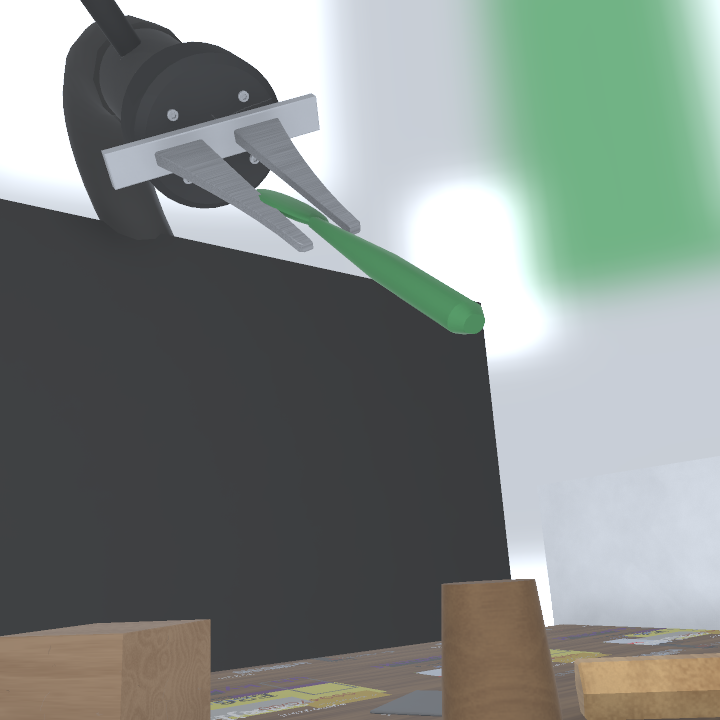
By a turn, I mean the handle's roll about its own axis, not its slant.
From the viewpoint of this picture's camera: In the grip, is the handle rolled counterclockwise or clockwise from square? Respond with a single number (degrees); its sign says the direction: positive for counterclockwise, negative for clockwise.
-30.3

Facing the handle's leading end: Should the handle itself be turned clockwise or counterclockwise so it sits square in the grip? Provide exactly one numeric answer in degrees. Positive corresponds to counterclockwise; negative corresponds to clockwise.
30.3

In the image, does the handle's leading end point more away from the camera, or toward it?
toward

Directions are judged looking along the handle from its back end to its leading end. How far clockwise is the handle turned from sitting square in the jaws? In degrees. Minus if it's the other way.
-30.3
